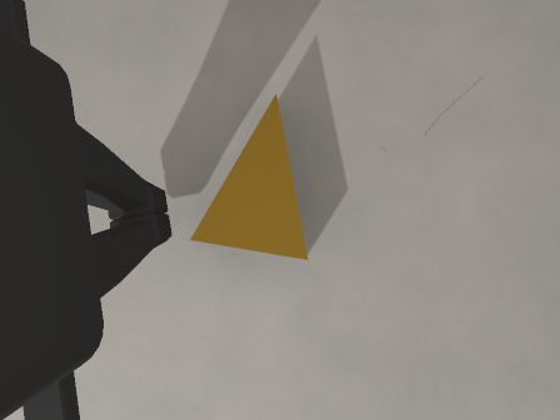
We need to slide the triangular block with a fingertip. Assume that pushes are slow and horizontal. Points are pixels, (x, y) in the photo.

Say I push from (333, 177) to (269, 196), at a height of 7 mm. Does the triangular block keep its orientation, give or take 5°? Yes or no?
Yes
